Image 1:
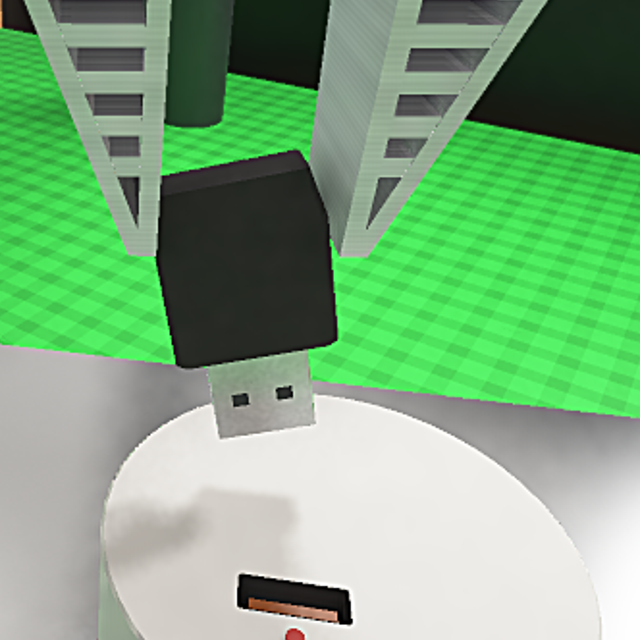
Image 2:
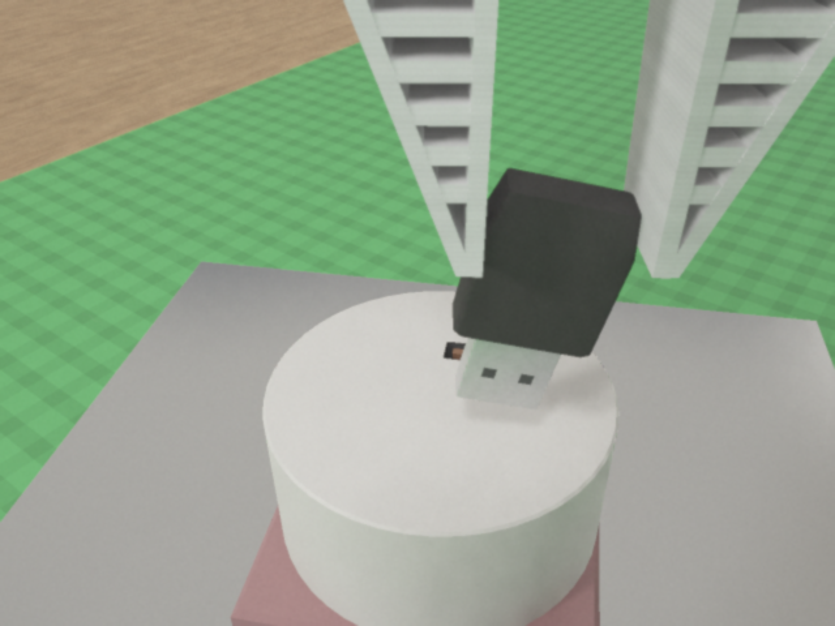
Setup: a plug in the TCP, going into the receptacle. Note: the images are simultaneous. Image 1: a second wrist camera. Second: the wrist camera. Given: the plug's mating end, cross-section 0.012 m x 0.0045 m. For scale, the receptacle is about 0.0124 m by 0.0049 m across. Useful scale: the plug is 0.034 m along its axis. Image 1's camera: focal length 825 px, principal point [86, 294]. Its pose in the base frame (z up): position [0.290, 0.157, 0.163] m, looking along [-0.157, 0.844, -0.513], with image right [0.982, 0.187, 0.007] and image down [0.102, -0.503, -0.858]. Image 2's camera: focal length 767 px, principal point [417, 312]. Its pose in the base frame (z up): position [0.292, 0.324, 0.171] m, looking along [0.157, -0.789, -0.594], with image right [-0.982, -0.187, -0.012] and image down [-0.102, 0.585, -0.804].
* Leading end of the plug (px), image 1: [264, 422]
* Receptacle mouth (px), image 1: [293, 598]
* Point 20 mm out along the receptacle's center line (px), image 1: [321, 463]
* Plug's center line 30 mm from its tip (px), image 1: [233, 206]
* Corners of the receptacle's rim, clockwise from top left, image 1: [238, 572], [349, 589], [353, 626], [236, 607]
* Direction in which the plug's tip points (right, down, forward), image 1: [0.21, 0.86, 0.46]
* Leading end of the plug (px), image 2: [495, 393]
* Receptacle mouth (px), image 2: [480, 353]
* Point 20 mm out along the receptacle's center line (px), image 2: [484, 254]
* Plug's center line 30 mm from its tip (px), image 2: [562, 220]
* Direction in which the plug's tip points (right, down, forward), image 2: [-0.21, 0.76, 0.62]
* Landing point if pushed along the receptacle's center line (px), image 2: [492, 436]
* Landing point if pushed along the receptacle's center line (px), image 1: [256, 474]
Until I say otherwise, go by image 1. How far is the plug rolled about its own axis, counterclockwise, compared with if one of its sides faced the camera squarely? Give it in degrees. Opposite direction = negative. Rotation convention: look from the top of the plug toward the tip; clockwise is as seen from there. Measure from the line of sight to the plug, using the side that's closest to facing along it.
4
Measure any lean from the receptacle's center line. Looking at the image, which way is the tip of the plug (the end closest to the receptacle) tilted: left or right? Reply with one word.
right
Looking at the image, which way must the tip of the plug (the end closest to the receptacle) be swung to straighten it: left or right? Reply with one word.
left
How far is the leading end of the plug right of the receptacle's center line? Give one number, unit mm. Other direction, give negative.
-6.7
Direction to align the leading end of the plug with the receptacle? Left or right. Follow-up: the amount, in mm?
Right, 6.7 mm
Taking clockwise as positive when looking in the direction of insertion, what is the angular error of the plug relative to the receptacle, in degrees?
-10°
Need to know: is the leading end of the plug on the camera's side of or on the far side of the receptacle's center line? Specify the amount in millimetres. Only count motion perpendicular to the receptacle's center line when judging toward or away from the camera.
Far side, 18.6 mm
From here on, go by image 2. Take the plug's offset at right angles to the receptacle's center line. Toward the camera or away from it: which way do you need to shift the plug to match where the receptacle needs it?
Away
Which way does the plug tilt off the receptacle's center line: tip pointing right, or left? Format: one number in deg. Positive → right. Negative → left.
-13
